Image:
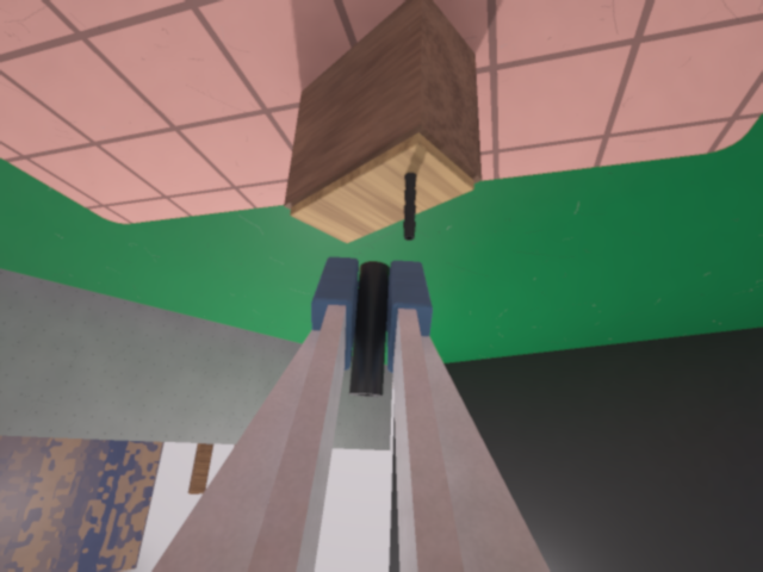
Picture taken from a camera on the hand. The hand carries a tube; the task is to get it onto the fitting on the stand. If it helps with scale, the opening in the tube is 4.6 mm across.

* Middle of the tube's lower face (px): (375, 266)
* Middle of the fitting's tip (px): (409, 238)
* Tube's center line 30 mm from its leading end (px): (368, 363)
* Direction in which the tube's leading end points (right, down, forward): [0.06, -0.94, 0.35]
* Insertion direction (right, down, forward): [0.04, -0.93, 0.36]
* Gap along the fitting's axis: 8.7 mm
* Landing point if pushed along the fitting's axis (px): (376, 241)

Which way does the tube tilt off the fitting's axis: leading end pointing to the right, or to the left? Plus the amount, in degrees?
Right, 1°

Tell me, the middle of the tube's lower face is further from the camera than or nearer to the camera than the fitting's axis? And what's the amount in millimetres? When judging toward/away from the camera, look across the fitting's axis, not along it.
Further, 3.3 mm

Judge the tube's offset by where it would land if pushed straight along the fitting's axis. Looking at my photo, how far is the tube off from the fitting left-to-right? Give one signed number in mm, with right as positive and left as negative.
-10.3 mm

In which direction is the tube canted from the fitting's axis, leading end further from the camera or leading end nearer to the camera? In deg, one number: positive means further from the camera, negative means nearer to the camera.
-1
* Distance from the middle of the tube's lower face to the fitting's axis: 10.8 mm
